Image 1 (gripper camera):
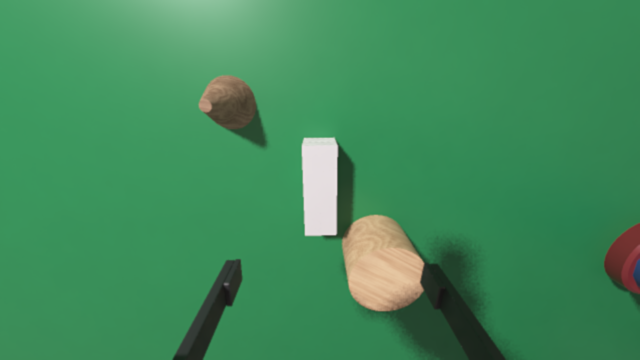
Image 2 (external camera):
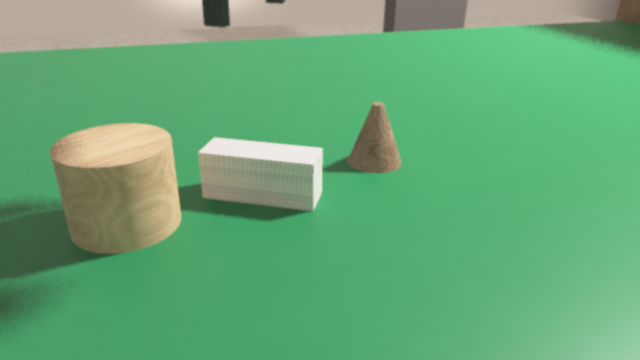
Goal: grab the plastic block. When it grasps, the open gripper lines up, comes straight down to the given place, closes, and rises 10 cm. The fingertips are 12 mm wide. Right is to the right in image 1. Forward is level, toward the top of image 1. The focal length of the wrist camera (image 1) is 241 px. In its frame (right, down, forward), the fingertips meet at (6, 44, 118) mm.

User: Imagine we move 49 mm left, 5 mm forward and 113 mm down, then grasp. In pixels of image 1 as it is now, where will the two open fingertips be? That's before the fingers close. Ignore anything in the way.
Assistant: (223, 181) and (319, 183)

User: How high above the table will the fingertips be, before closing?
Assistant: 17 mm

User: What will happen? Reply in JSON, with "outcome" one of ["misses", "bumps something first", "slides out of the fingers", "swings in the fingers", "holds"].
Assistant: {"outcome": "bumps something first"}
